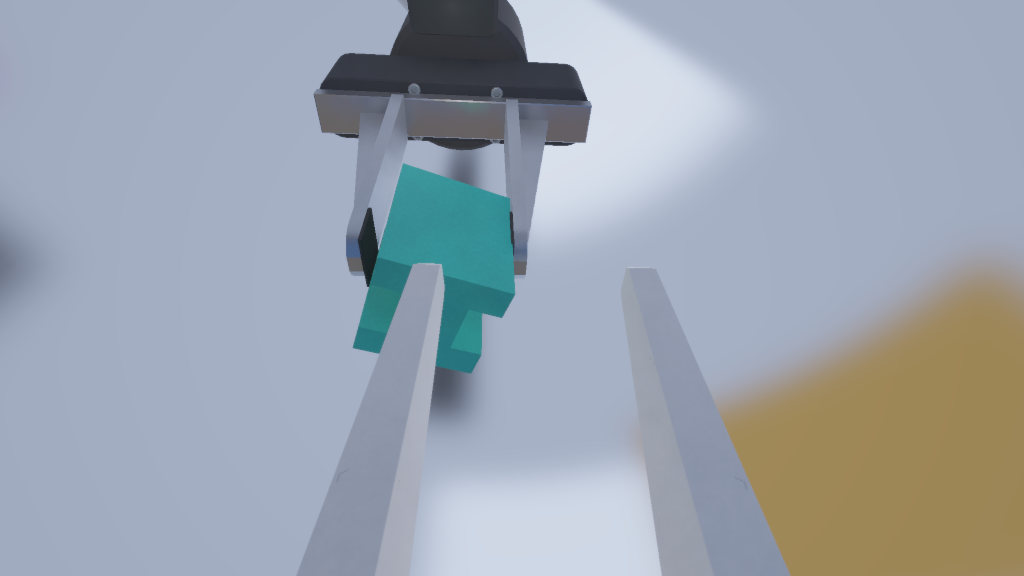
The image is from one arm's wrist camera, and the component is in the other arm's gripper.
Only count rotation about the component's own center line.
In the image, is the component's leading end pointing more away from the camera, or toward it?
Toward

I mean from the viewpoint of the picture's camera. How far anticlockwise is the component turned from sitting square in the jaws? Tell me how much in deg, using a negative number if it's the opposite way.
-19

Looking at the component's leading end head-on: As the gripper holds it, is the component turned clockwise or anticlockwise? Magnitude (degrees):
Clockwise, 19°
